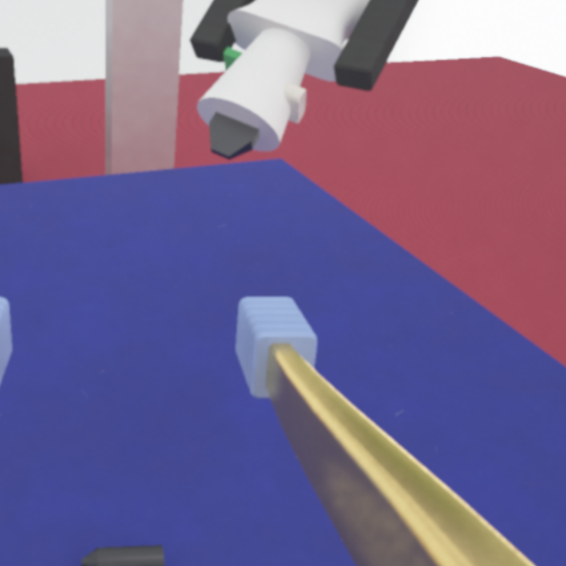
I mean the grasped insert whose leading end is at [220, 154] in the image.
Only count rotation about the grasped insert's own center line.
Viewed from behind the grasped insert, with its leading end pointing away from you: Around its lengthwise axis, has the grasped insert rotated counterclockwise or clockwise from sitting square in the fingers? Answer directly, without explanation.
counterclockwise
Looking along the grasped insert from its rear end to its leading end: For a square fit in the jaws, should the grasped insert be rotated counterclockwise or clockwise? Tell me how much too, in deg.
clockwise, 12°
